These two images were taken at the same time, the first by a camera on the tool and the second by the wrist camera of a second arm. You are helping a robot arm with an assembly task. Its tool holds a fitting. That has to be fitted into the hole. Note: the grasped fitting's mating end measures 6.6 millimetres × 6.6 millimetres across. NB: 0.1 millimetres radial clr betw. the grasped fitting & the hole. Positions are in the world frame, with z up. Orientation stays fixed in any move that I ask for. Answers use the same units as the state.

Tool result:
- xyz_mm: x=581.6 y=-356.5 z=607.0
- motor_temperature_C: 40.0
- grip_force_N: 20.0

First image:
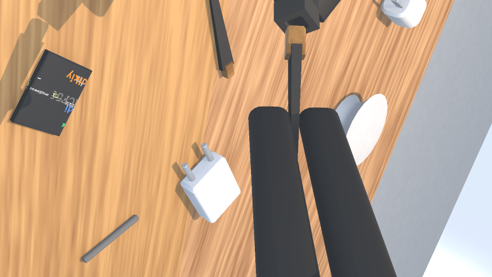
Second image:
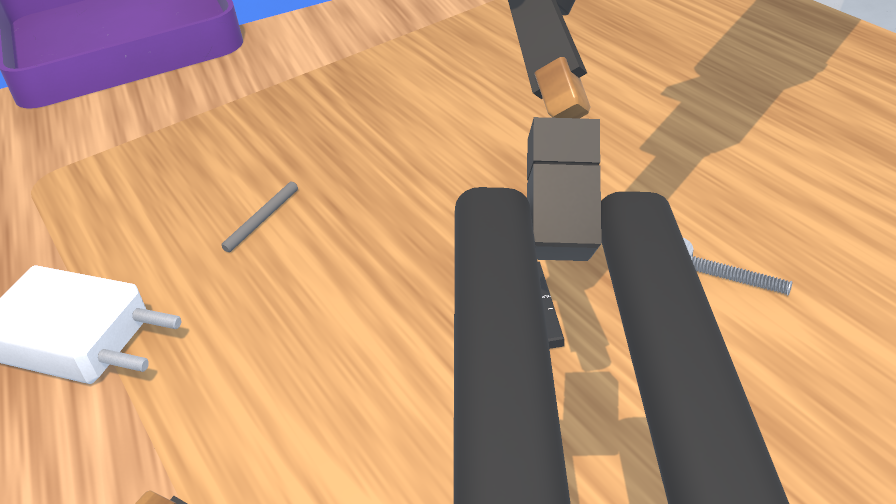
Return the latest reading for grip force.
20.0 N
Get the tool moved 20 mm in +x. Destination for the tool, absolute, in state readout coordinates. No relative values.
x=601.6 y=-356.5 z=607.0
